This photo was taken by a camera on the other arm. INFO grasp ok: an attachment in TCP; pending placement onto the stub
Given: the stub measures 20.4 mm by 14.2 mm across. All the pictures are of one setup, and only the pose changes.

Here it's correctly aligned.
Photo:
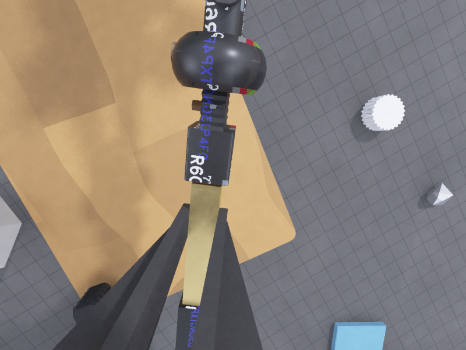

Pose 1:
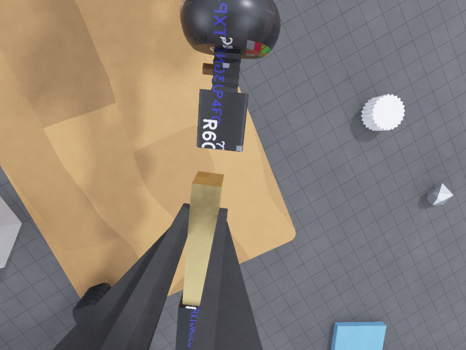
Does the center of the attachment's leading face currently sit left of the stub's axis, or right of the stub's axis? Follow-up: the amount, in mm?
Right, 4 mm
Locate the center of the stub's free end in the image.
[209, 178]
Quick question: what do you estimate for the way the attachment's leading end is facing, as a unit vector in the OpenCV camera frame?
[-0.10, 0.94, 0.31]
